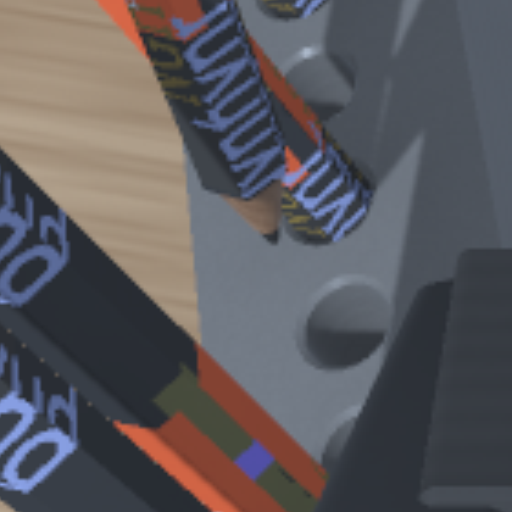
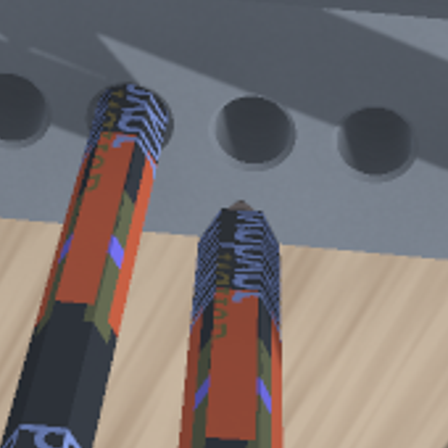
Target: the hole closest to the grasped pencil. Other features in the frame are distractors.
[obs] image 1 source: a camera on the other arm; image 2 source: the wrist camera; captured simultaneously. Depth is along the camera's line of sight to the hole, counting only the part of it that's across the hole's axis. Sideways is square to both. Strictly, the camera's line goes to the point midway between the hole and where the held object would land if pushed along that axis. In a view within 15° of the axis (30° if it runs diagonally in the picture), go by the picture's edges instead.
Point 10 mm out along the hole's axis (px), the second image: (245, 174)
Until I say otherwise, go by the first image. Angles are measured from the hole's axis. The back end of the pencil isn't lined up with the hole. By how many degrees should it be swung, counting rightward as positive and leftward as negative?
-11°
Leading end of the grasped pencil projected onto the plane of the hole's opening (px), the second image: (252, 131)
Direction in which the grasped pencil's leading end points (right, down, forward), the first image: [0.06, 0.59, 0.80]
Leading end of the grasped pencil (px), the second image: (240, 203)
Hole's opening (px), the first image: (344, 322)
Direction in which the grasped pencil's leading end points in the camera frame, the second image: [0.00, -0.38, 0.93]
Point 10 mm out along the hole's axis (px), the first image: (302, 275)
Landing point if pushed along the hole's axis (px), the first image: (346, 321)
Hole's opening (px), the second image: (252, 133)
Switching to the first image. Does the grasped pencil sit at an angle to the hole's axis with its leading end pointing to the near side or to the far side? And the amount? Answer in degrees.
Far side, 9°
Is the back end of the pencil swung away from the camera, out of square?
No
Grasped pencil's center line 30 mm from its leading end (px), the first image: (206, 64)
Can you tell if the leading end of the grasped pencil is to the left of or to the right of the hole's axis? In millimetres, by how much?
Right, 0.2 mm
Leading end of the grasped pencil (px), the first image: (274, 240)
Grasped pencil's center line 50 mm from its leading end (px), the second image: (234, 366)
